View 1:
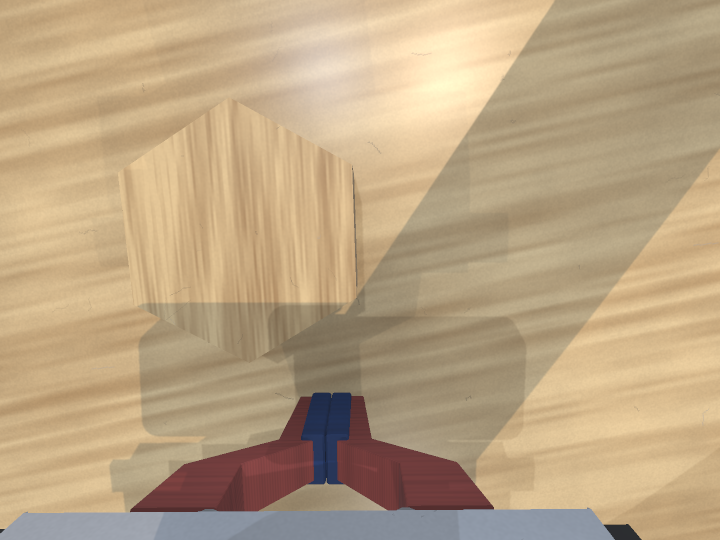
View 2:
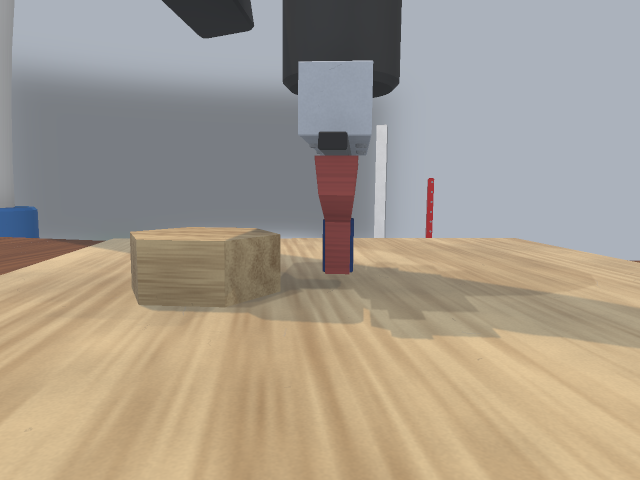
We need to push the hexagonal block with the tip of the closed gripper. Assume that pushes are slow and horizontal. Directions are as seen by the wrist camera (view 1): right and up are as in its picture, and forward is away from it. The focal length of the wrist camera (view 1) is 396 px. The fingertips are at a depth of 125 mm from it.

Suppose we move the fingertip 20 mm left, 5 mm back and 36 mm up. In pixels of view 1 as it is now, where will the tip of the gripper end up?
(265, 300)

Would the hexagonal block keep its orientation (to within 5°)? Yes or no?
No

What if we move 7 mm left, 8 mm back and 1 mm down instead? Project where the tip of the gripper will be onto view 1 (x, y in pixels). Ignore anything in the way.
(306, 427)
